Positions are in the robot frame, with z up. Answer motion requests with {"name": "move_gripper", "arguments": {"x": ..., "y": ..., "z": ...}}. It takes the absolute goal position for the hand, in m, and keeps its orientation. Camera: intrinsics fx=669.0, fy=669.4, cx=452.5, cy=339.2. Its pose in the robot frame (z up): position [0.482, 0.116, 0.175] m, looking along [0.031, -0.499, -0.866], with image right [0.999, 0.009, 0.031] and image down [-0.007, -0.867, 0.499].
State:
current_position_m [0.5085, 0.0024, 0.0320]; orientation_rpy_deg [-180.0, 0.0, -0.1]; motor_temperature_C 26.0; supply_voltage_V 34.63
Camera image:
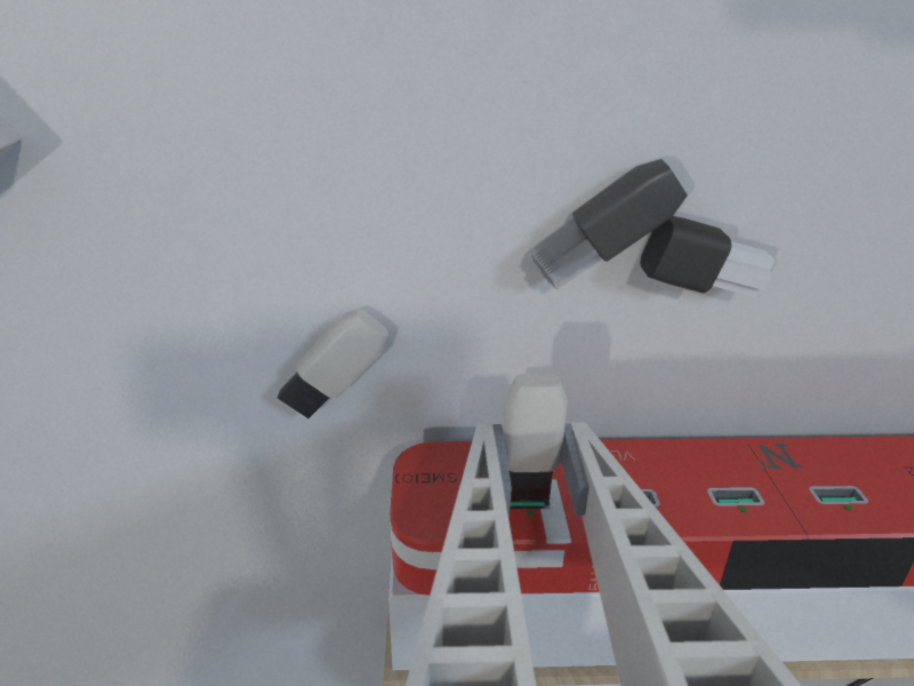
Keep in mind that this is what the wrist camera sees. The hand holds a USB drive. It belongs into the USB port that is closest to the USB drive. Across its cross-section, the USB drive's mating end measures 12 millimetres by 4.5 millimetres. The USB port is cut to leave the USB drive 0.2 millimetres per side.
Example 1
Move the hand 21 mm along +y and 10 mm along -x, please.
{"name": "move_gripper", "arguments": {"x": 0.4985, "y": 0.0234, "z": 0.0320}}
